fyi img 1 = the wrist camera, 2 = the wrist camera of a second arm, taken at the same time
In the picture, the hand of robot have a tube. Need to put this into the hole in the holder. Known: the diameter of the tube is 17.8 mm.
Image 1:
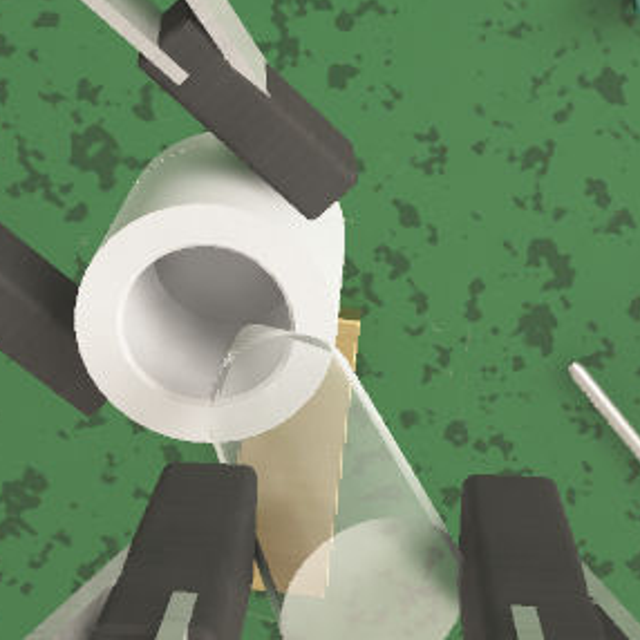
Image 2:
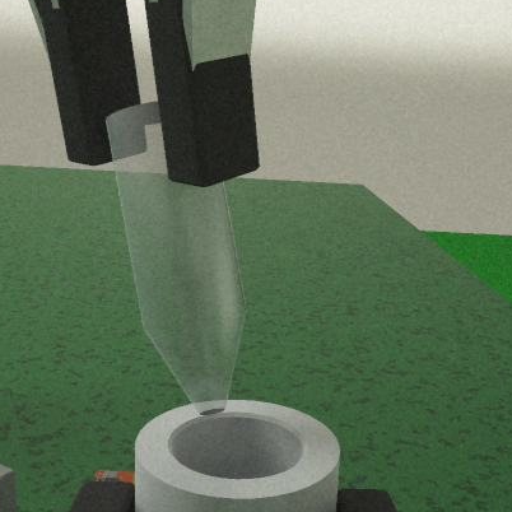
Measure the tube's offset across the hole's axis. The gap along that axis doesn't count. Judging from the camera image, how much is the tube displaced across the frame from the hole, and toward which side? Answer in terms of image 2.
4.4 mm toward the left
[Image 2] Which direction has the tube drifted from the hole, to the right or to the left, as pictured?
It has drifted to the left.
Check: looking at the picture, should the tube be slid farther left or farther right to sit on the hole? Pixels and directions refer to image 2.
Farther right
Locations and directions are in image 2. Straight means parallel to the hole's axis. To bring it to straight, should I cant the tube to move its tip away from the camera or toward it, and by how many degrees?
Tip away from the camera, 14°
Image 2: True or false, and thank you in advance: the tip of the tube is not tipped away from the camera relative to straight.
True
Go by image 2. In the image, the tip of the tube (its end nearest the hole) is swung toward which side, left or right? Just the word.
right
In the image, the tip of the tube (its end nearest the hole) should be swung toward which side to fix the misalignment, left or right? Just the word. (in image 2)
left
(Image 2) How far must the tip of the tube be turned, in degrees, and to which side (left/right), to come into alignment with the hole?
12 degrees, left
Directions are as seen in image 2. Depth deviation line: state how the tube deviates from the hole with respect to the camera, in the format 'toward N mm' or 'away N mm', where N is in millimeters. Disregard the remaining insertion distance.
away 4.6 mm
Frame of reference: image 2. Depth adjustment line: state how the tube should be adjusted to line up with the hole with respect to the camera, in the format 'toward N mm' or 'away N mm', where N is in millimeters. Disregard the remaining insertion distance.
toward 4.6 mm
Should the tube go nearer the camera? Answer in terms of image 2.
Yes
